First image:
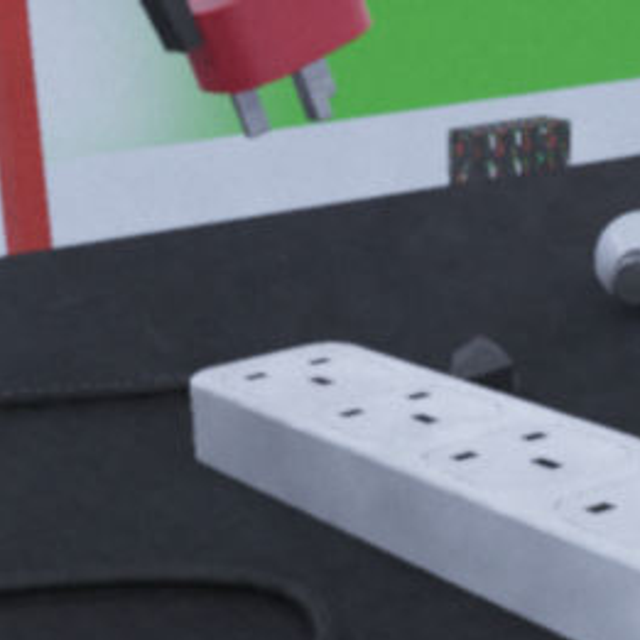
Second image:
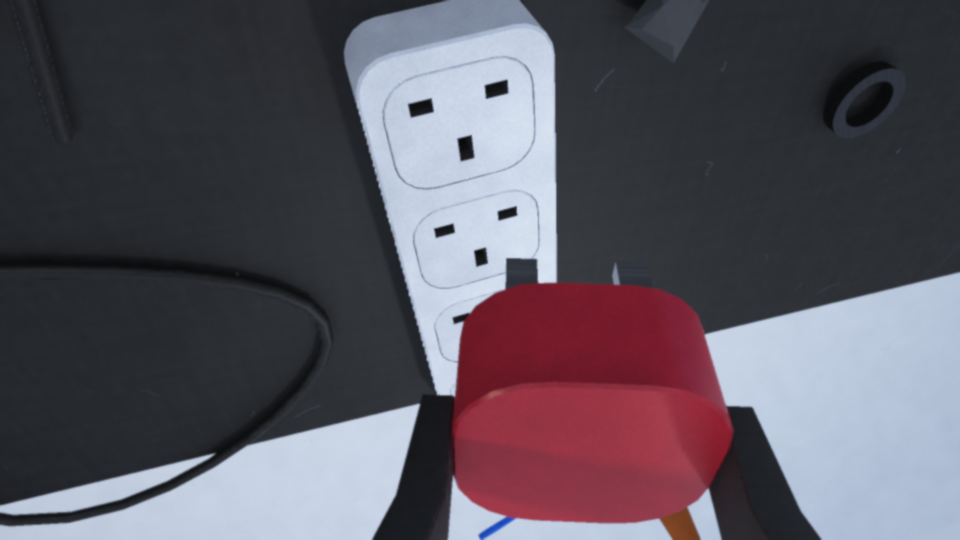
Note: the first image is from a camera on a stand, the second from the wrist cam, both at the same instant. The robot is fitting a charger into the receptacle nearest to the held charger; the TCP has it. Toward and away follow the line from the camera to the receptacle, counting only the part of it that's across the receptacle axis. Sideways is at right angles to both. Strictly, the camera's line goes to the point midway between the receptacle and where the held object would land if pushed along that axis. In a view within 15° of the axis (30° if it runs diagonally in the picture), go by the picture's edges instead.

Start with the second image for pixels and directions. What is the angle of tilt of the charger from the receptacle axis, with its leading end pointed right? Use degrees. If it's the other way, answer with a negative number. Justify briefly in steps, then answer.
Leading end at (570, 298)
30 mm back along its center line: (581, 417)
If it were straight, that would be at (632, 416)
The difference has a component of 45.8 px left
At about 5.55 px/mm, that's 45.8 / 5.55 = 8.3 mm
Its back end leans asin(8.3 / 30) = 16° that way, so its leading end points right
Final answer: 16
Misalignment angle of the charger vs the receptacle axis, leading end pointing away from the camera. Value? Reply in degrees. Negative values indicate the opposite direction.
11
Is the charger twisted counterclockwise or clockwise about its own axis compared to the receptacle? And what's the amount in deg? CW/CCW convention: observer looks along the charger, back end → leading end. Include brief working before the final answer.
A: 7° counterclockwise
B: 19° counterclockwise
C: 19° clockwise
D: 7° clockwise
Across its leading end, its midline runs from (504, 296) to (636, 300)
Matched to the receptacle, that would run from (504, 301) to (637, 295)
So it's rolled about 7° clockwise
Final answer: D
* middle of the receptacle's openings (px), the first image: (306, 375)
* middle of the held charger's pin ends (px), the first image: (307, 117)
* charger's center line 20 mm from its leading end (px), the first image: (281, 47)
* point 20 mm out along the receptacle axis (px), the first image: (303, 306)
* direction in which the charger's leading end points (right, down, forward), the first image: [0.38, 0.81, 0.44]
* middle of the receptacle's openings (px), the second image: (463, 127)
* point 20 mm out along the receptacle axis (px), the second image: (482, 166)
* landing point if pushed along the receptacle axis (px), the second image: (477, 123)
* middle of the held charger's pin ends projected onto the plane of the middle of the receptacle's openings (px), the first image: (319, 372)
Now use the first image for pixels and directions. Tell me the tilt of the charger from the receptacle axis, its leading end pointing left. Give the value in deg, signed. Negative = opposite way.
-18
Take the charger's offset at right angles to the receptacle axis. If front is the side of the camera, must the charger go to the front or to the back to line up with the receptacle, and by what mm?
To the front, 2.3 mm.
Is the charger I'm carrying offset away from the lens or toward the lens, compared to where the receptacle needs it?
It's offset away from the lens.
